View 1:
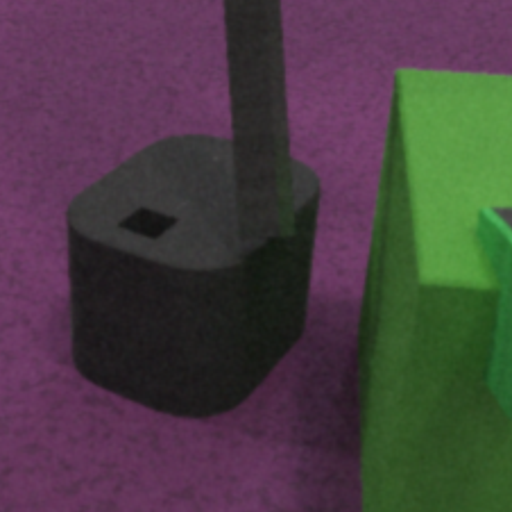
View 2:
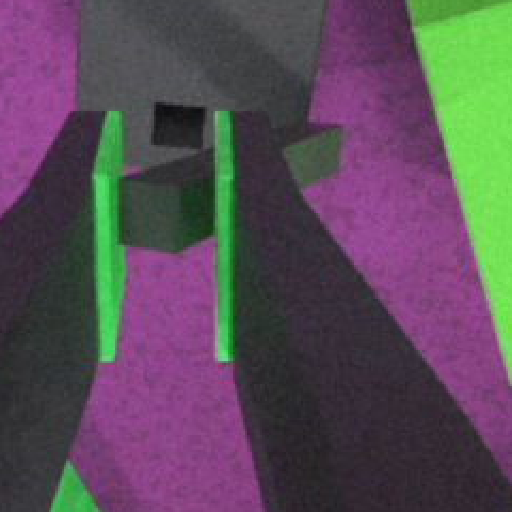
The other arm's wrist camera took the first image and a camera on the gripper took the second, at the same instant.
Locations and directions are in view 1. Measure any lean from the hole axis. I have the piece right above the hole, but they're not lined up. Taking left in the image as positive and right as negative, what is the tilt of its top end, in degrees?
7°
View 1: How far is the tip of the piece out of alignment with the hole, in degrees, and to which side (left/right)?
7 degrees, right
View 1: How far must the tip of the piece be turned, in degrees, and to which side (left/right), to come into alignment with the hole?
7 degrees, left
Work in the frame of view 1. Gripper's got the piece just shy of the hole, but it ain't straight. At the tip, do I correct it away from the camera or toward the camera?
Away
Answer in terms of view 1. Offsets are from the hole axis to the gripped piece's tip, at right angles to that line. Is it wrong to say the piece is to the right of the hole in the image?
No
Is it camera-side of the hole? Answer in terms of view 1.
Yes.
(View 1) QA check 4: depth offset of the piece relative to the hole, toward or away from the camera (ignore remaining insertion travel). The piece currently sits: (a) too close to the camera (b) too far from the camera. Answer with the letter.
a
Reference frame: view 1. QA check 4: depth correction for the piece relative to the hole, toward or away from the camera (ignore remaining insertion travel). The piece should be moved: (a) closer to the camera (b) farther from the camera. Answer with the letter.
b
